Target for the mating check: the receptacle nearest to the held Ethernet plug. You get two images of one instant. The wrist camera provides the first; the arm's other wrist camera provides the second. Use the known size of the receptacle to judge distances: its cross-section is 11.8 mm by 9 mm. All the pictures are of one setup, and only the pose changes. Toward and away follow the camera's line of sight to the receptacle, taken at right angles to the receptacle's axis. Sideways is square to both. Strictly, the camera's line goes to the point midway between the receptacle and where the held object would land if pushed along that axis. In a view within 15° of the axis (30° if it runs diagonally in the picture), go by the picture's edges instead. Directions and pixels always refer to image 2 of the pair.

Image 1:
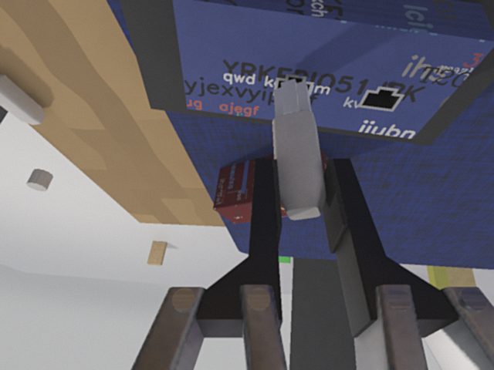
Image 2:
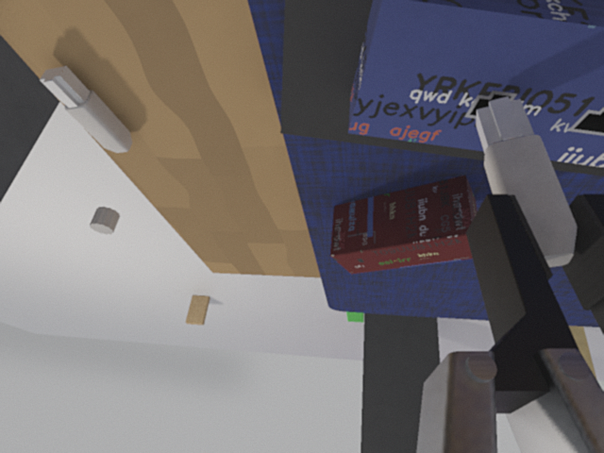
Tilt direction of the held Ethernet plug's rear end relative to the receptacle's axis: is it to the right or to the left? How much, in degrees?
Right, 5°
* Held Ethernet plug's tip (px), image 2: (497,111)
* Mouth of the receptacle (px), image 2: (493,109)
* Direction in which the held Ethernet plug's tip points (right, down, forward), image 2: [0.00, -0.87, 0.49]

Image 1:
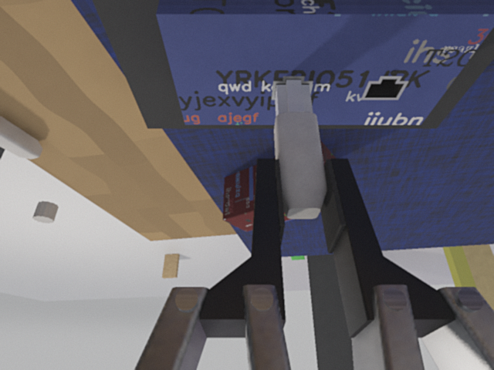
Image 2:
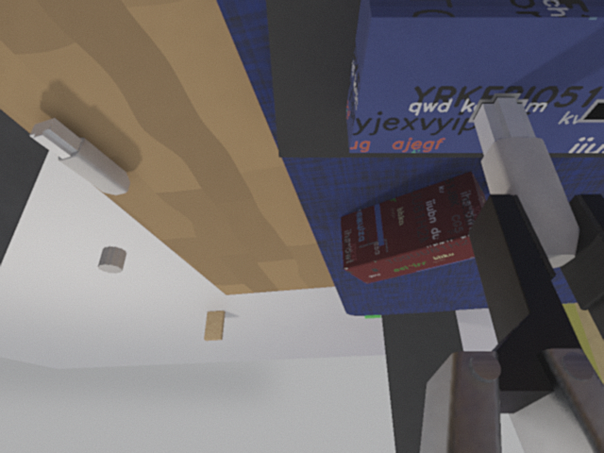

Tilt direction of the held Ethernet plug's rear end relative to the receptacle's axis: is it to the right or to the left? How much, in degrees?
0°
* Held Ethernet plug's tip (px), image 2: (497,111)
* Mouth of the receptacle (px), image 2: (497,111)
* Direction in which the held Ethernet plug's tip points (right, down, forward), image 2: [0.00, -0.87, 0.49]

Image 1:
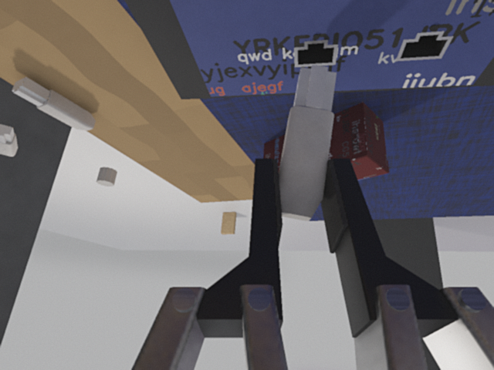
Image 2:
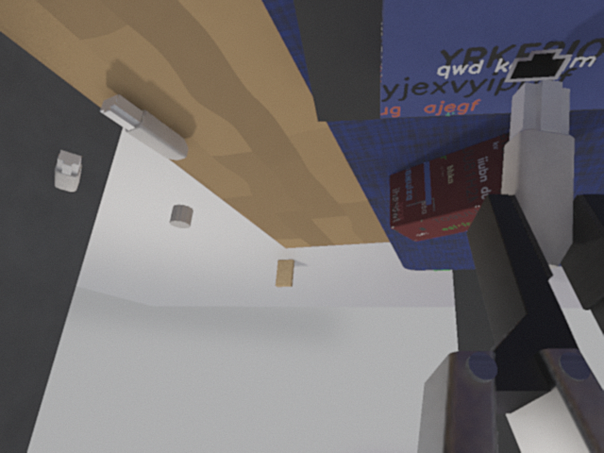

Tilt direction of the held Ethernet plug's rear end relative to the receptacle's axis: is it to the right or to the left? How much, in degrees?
Left, 10°
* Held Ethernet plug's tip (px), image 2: (540,92)
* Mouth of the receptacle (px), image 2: (536,69)
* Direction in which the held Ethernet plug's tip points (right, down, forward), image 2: [0.19, -0.95, 0.24]

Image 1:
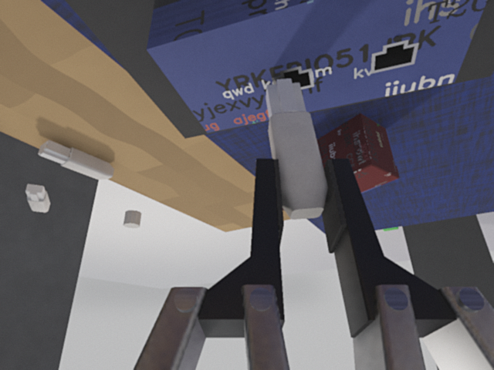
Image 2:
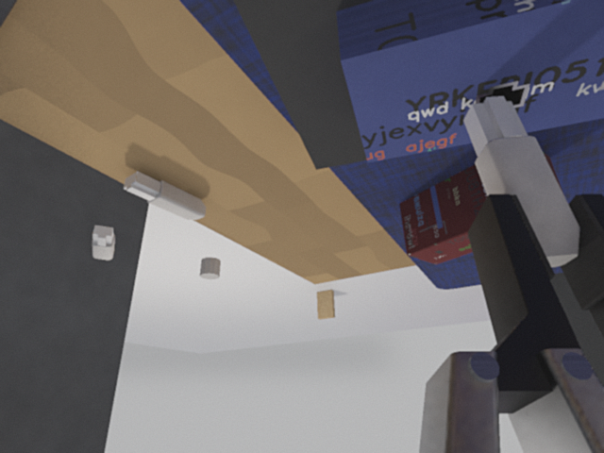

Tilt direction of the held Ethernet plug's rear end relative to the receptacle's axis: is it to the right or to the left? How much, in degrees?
Right, 5°
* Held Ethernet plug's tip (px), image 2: (486,110)
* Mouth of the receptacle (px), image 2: (500,100)
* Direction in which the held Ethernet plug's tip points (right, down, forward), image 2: [-0.09, -0.88, 0.47]
